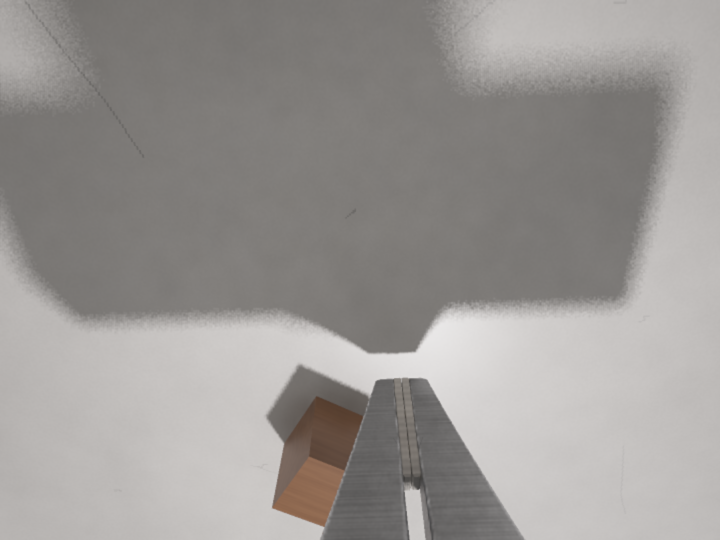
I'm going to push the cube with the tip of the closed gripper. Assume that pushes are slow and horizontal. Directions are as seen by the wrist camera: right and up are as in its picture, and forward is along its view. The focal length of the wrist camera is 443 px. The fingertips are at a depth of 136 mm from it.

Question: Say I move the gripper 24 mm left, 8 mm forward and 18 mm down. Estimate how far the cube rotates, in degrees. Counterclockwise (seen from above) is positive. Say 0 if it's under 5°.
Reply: 32
